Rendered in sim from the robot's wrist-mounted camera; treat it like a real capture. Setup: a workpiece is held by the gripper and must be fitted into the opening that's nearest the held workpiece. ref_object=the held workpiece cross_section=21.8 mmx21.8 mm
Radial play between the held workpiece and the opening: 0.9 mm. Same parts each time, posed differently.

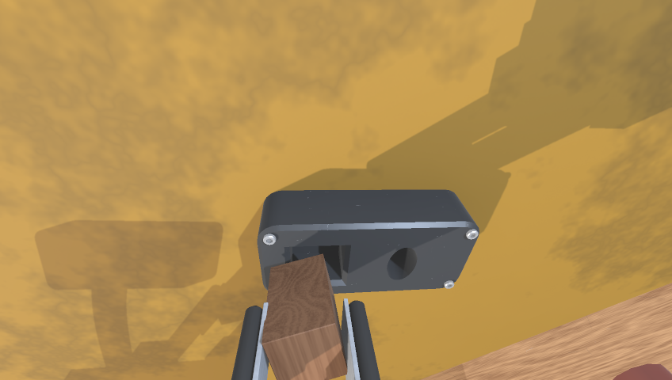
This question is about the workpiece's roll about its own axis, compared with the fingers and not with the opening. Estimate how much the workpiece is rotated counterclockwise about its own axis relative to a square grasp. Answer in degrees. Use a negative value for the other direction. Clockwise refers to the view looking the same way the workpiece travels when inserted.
14
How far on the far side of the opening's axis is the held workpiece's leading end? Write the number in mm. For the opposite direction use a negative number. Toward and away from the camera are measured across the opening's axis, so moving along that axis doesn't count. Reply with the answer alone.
0.8
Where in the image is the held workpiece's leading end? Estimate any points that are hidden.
[303, 281]
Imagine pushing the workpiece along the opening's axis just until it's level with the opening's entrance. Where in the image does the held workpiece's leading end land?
[303, 269]
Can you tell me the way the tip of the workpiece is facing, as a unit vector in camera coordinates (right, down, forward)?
[-0.16, -0.34, 0.93]
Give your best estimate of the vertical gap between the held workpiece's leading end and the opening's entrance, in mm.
6.2

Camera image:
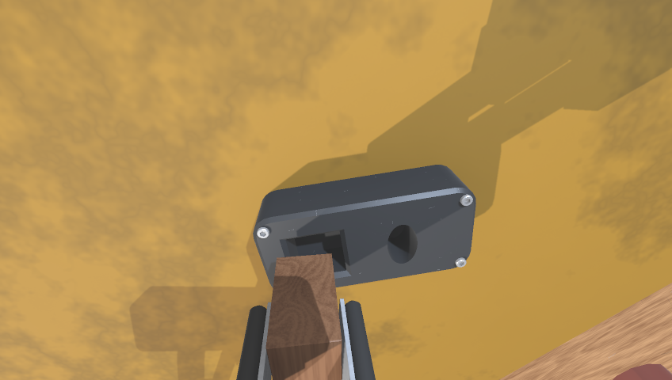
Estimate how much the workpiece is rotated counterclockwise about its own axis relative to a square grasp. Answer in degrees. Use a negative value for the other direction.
4
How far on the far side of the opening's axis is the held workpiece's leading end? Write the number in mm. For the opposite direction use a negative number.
1.0
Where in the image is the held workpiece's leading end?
[306, 275]
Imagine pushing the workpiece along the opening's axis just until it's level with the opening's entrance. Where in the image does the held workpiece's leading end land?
[306, 260]
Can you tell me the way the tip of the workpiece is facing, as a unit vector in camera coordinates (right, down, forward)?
[-0.11, -0.49, 0.87]
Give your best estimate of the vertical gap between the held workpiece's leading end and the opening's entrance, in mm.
8.8

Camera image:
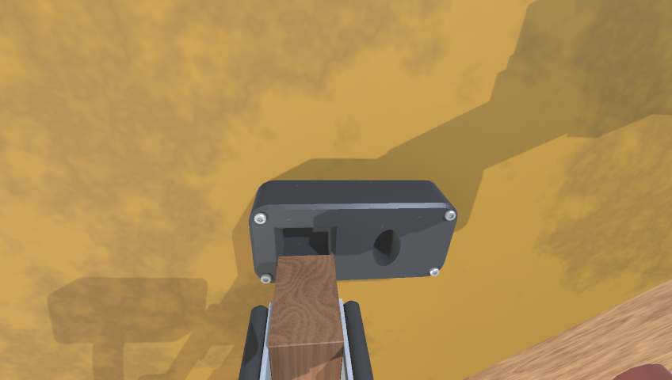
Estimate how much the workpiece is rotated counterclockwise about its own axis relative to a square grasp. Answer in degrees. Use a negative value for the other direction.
0
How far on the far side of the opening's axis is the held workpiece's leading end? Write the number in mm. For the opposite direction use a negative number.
0.0
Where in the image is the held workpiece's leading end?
[306, 275]
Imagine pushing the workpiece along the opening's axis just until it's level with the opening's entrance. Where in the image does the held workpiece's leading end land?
[306, 251]
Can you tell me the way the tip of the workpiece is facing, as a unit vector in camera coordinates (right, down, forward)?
[-0.11, -0.49, 0.87]
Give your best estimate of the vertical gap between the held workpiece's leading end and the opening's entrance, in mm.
15.2

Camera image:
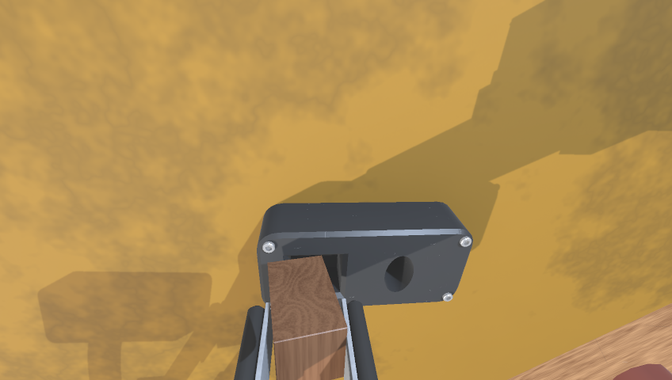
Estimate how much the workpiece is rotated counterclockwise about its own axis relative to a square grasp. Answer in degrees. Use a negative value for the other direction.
1
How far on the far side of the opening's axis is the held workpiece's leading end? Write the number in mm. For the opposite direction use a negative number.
-4.6
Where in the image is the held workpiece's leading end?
[295, 280]
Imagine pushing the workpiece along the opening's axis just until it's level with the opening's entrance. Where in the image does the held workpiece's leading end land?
[296, 271]
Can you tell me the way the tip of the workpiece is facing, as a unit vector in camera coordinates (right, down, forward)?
[-0.27, -0.38, 0.88]
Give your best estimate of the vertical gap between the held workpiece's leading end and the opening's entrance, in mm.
5.2

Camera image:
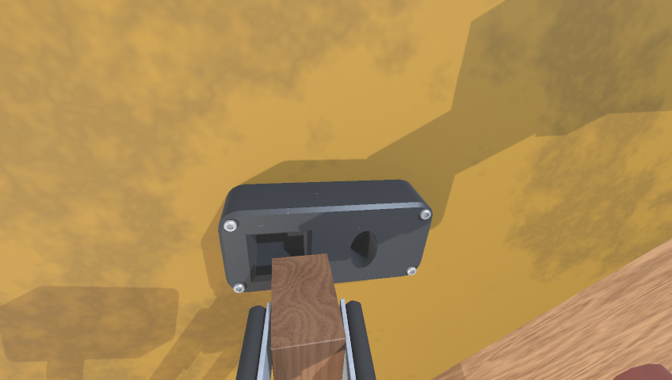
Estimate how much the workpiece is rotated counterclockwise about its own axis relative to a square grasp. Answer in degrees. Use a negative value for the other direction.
0
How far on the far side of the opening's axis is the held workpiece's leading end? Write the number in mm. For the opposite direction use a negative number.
0.5
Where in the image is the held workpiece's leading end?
[300, 275]
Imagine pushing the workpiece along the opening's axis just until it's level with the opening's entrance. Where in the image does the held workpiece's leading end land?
[298, 256]
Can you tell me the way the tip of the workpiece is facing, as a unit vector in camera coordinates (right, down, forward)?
[-0.20, -0.48, 0.85]
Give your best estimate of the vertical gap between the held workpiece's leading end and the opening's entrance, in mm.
11.9

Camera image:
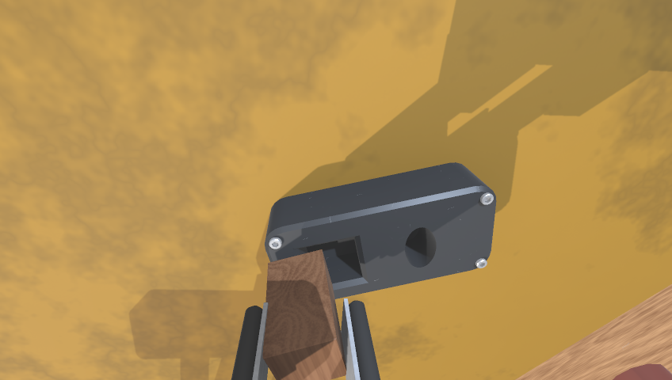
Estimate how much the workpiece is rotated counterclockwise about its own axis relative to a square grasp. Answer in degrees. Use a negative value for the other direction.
13
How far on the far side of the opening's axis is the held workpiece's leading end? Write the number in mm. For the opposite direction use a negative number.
0.8
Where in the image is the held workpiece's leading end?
[301, 273]
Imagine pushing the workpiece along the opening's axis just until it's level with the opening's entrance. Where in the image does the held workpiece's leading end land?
[301, 270]
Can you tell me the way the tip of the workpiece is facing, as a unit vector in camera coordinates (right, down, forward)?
[-0.17, -0.52, 0.84]
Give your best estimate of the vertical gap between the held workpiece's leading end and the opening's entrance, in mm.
1.9

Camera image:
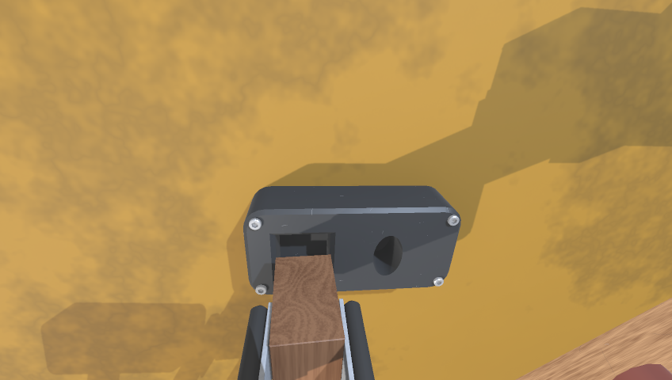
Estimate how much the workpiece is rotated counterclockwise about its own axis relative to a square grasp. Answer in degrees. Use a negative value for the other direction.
0
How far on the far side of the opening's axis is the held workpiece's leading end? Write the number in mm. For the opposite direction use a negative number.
2.0
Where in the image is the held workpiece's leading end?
[303, 276]
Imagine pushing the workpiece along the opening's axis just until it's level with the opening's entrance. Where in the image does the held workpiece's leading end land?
[303, 262]
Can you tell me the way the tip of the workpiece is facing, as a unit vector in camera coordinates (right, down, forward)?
[-0.15, -0.47, 0.87]
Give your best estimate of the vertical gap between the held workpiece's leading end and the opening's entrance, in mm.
8.5

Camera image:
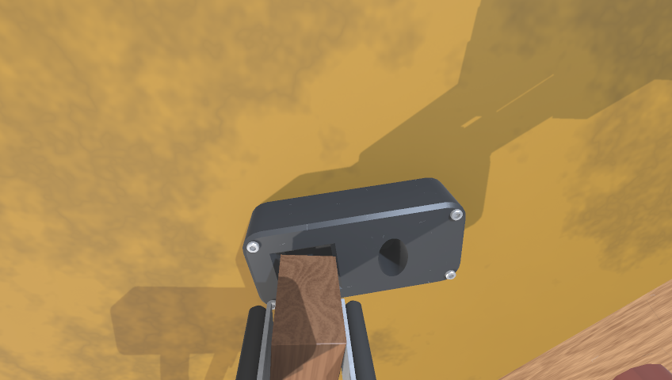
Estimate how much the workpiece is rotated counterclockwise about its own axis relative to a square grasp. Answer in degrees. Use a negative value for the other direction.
-5
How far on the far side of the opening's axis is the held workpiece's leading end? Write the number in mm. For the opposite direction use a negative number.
-3.8
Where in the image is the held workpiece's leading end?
[306, 275]
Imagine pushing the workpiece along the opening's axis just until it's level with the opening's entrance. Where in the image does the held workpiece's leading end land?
[306, 265]
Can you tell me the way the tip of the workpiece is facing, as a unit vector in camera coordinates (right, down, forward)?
[-0.11, -0.49, 0.87]
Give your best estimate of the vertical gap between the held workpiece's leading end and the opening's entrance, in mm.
5.5
